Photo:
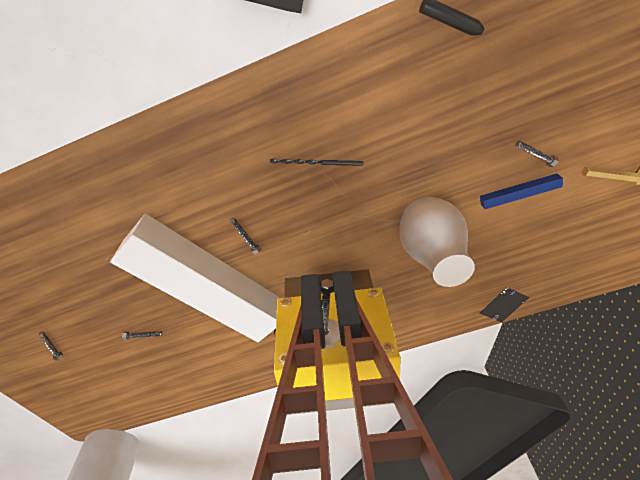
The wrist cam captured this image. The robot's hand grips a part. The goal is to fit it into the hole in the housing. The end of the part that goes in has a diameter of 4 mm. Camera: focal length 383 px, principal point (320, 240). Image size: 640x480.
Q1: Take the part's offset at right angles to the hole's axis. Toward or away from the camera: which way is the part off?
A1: Toward the camera
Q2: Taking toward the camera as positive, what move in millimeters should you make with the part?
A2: -2 mm
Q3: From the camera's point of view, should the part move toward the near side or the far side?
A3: Toward the far side.
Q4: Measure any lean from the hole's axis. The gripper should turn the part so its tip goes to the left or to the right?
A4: So the tip goes to the right.
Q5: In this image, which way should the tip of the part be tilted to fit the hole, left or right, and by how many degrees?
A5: Right, 8 degrees
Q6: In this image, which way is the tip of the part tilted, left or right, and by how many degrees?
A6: Left, 8 degrees
